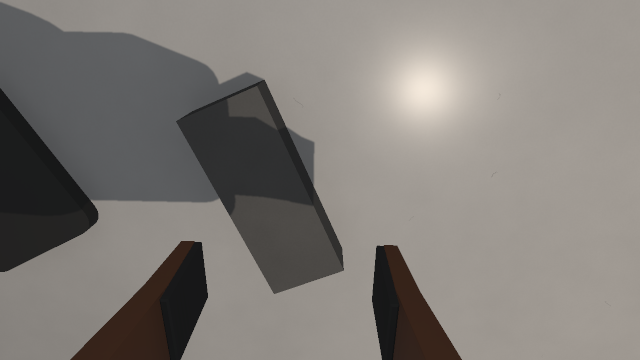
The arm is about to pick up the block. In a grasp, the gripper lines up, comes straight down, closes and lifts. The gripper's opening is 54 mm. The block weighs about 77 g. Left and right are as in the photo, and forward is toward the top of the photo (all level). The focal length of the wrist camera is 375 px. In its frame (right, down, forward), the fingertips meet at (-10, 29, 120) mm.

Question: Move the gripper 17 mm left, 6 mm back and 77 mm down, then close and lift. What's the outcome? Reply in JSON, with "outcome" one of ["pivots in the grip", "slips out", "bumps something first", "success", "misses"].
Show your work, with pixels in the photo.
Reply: Open fingertips: (218, 189) and (323, 192)
Their height above the table: 6 mm
Way in: clear.
The fingers overlap it by 15 mm from their tips.
Width at the pads: 51 mm
Once gripped, the pads press on it about 10° from head-on.
Weight: about 77 g
Center of mass: (269, 192), 1 mm horizontally from the middle of where it's gripped
The pads can hold that.
Answer: {"outcome": "success"}
